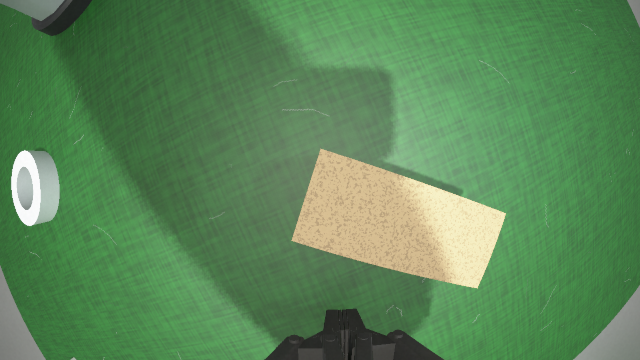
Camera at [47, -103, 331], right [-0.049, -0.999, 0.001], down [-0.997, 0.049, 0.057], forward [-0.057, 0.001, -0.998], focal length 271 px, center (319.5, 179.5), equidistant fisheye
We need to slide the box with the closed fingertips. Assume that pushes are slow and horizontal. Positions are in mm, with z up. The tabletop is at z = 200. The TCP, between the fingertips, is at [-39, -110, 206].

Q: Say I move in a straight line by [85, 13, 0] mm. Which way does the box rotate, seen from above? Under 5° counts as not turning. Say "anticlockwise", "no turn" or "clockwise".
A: clockwise
